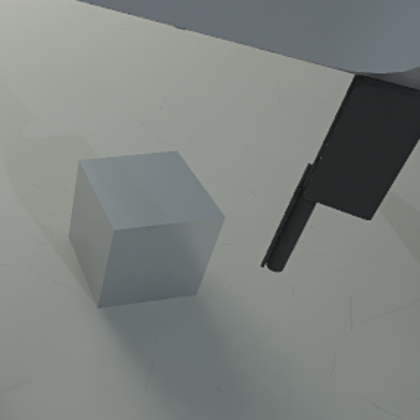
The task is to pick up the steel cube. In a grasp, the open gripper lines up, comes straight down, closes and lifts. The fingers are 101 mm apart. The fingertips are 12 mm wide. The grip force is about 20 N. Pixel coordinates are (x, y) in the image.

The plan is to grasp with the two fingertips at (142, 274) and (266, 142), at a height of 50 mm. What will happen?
The fingers miss it, and close on air.
